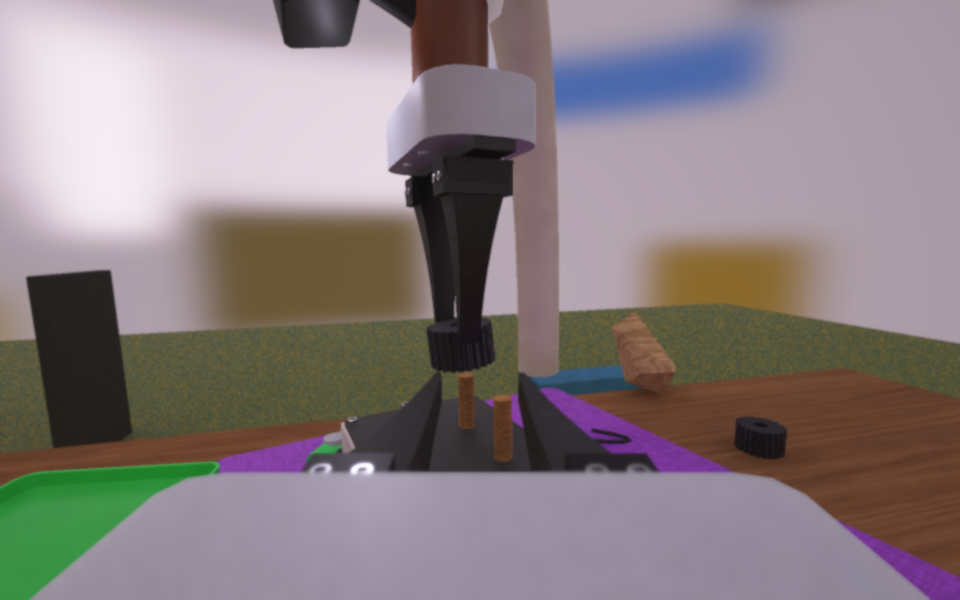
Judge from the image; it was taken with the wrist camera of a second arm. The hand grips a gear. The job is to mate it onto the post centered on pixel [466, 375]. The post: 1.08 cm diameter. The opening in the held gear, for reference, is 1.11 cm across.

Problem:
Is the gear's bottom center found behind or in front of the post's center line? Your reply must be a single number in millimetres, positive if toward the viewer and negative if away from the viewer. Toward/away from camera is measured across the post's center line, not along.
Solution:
24.7

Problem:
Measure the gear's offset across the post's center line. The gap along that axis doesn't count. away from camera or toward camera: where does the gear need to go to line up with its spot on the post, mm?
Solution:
away from camera, 24.7 mm

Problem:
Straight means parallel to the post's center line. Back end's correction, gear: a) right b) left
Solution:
a

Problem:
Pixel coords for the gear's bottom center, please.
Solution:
[463, 361]

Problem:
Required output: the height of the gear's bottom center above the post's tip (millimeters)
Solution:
16.7

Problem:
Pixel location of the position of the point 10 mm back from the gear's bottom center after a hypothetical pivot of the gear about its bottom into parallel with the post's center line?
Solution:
[463, 345]

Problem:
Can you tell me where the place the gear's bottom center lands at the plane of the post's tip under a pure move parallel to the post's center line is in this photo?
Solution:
[463, 387]
